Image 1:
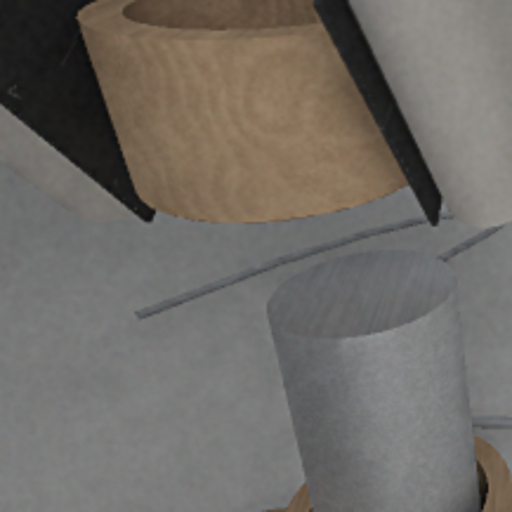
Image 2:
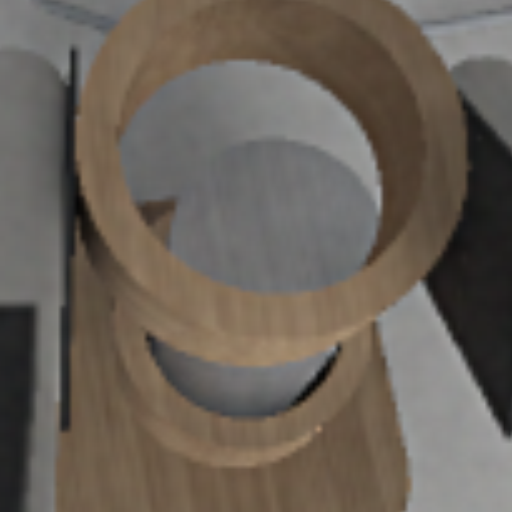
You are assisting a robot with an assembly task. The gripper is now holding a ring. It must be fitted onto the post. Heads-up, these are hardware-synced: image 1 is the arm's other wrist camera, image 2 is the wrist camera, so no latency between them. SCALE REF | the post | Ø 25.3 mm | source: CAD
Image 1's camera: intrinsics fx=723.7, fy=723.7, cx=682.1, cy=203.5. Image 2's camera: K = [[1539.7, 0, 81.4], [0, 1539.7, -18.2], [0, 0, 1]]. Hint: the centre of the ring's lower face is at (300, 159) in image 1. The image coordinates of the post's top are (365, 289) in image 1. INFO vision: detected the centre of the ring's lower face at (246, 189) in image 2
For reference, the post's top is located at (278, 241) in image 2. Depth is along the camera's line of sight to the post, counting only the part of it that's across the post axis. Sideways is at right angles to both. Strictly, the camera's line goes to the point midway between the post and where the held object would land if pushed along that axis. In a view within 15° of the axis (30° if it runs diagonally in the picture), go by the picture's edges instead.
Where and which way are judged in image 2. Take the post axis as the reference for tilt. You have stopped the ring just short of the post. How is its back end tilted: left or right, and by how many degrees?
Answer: Right, 2°
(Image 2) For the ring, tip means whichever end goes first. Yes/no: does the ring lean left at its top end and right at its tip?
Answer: no
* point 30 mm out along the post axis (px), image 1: (331, 87)
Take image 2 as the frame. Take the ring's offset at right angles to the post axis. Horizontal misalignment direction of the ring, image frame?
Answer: left
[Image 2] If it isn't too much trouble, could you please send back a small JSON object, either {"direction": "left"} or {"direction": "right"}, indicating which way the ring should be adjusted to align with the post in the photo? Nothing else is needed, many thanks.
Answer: {"direction": "right"}
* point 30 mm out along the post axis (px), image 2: (315, 163)
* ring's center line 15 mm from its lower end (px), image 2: (264, 155)
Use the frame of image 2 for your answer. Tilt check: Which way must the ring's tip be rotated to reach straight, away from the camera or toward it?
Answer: The tip must be rotated 3° toward the camera.
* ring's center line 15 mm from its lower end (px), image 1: (276, 49)
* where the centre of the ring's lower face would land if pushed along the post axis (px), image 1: (324, 288)
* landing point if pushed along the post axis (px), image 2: (228, 238)
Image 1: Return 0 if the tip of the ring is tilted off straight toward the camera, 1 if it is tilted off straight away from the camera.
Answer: 1
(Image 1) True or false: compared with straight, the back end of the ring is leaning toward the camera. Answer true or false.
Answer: true
